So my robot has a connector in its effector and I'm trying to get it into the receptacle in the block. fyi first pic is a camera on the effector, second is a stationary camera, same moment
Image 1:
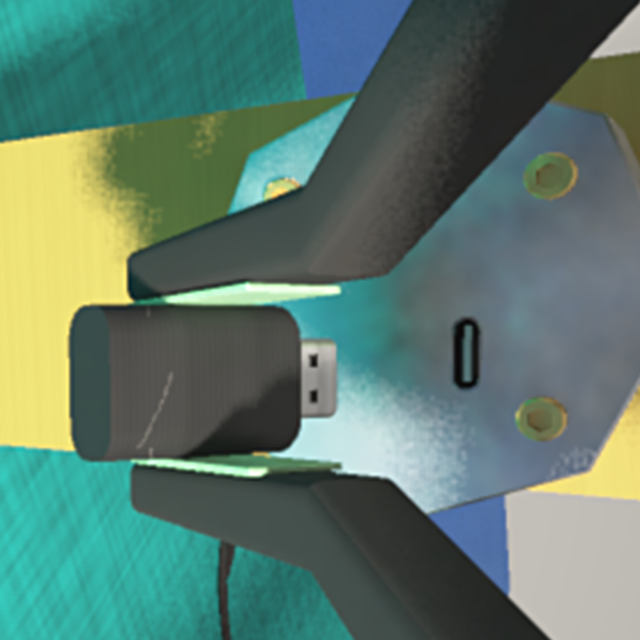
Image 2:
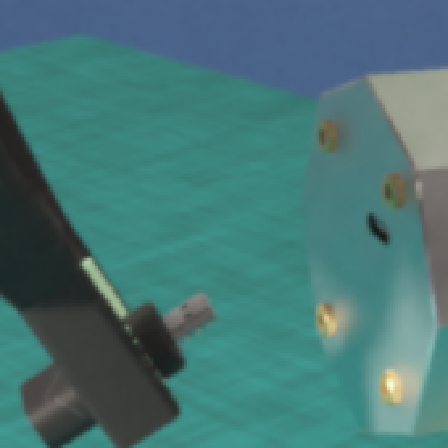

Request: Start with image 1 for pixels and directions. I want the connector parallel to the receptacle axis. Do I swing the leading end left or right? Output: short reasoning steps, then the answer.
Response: Leading end at x=329, y=378
20 mm back along its center line: x=168, y=381
If it were straight, that would be at x=261, y=409
The difference has a component of 106.1 px left
At about 10.32 px/mm, that's 106.1 / 10.32 = 10.3 mm
Its back end leans asin(10.3 / 20) = 31° that way, so its leading end points right
Answer: left
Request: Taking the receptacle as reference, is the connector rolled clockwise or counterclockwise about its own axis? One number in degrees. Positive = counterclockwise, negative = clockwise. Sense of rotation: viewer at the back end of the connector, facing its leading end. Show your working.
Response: Across its leading end, its midline runs from x=329, y=338 to x=330, y=417
Matched to the receptacle, that would run from x=331, y=338 to x=327, y=417
So it's rolled about 5° counterclockwise
Answer: 5
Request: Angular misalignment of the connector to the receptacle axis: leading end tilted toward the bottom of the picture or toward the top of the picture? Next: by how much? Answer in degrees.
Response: down, 3 deg
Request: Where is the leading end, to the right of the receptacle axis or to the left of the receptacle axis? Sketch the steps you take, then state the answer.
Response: Leading end at x=329, y=378, receptacle at x=466, y=354
Gap along the axis ≈ 25.1 mm
Pushed straight in, it lands at x=390, y=350
Its miss has a component of 75.7 px left
Scale that way ≈ 8.85 px/mm
Offset = 75.7 / 8.85 = 8.6 mm
Answer: left
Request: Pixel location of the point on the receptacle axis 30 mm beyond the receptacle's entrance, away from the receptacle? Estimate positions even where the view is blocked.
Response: x=405, y=391
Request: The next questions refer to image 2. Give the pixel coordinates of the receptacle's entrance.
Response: x=378, y=229
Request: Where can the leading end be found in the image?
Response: x=210, y=305
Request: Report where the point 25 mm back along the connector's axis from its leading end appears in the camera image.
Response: x=59, y=403
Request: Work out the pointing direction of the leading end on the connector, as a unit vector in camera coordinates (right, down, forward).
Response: [0.84, -0.54, 0.09]
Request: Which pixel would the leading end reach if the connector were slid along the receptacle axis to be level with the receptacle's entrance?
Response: x=376, y=283
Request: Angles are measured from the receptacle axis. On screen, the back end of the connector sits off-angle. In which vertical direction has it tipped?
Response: Down
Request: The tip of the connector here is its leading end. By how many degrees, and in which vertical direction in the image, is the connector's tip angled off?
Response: 26° up
